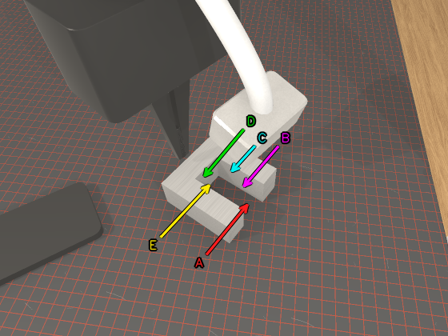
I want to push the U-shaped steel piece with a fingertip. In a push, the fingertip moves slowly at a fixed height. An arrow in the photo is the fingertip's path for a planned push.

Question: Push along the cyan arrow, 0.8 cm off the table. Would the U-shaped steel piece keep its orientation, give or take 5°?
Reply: Yes.
